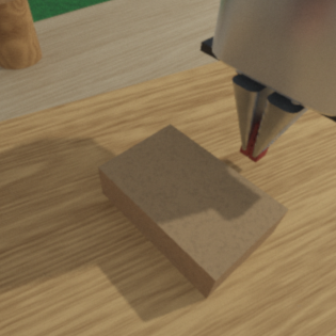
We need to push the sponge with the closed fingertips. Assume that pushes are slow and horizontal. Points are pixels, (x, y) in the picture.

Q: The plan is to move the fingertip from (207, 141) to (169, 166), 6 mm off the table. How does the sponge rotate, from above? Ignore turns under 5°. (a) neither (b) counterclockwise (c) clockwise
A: b
